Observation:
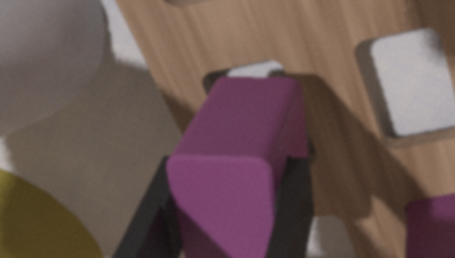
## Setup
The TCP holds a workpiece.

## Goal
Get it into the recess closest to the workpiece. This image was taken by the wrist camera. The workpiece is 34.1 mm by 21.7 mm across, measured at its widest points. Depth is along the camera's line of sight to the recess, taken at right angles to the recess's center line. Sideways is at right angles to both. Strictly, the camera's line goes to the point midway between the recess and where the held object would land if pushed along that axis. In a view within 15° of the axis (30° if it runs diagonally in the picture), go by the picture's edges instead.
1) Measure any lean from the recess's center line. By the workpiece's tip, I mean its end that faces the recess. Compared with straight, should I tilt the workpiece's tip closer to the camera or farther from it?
Closer to the camera.

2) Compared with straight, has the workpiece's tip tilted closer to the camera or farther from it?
Farther from the camera.

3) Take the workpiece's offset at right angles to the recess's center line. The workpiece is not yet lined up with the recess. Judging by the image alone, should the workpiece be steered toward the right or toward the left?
Toward the left

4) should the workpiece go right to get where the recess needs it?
no

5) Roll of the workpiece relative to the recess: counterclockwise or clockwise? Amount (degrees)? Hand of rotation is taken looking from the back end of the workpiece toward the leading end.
Clockwise, 14°

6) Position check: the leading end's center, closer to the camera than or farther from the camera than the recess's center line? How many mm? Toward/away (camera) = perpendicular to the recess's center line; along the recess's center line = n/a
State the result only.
Closer, 4.7 mm

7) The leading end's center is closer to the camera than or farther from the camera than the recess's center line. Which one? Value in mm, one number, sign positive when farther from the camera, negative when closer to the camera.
-4.7

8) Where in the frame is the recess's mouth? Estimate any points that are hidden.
[261, 121]

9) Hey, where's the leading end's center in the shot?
[264, 134]

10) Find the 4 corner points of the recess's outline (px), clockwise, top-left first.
[197, 74], [279, 57], [320, 163], [244, 177]

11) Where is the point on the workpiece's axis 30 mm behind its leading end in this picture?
[234, 206]

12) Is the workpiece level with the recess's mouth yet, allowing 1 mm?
No

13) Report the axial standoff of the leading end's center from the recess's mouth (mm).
11.7 mm

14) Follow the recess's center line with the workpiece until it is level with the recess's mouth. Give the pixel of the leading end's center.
[272, 109]

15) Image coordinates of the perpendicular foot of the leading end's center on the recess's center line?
[252, 146]
